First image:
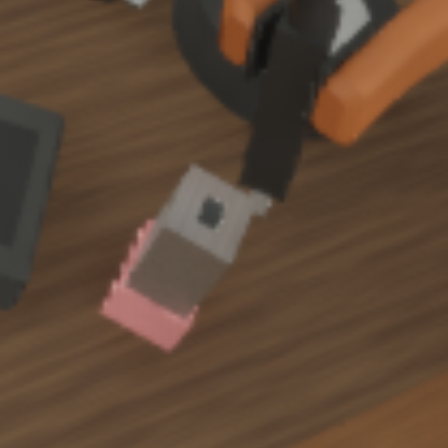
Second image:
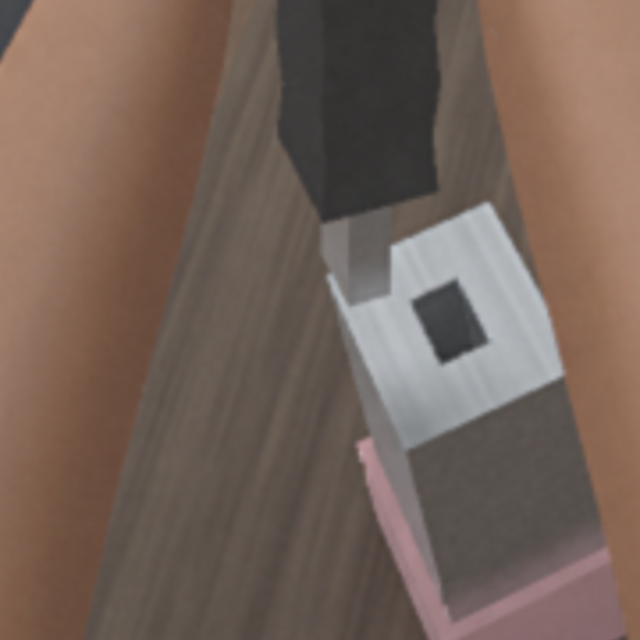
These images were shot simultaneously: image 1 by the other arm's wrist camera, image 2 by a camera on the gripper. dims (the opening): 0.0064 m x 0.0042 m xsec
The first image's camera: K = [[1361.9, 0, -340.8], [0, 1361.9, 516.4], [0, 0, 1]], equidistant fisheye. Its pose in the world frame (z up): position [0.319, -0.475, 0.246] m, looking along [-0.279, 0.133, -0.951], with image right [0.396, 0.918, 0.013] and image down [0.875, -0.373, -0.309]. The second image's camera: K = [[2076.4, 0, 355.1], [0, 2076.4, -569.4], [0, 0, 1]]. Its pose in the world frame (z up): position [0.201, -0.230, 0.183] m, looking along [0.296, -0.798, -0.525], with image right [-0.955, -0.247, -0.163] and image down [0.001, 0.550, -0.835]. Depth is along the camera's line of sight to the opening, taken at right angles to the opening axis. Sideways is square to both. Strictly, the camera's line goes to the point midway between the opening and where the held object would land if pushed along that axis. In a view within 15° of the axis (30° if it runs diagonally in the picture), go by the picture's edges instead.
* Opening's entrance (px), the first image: (211, 213)
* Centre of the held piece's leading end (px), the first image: (260, 202)
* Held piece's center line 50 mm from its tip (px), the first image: (304, 37)
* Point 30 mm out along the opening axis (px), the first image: (271, 127)
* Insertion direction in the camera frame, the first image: [-0.01, 0.31, 0.95]
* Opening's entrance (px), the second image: (449, 320)
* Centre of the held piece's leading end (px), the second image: (356, 276)
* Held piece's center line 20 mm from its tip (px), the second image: (356, 60)
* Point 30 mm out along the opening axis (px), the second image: (391, 64)
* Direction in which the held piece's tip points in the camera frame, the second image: [0.00, 0.93, 0.36]
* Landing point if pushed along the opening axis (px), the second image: (377, 356)
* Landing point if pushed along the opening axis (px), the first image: (240, 228)
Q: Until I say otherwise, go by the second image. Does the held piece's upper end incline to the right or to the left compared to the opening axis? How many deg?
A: Right, 11°
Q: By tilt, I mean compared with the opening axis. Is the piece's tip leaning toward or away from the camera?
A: It's leaning toward the camera.
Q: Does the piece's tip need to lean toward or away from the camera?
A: It needs to lean away from the camera.
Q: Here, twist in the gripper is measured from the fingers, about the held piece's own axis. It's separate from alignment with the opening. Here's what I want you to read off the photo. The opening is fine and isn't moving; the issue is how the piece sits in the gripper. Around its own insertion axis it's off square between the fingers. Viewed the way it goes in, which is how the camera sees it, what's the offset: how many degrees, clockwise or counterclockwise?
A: 21 degrees counterclockwise
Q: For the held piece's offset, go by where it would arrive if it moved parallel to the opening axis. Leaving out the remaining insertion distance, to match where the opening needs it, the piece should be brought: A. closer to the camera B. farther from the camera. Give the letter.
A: B
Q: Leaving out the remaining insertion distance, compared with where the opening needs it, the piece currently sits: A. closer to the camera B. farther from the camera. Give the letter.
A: A
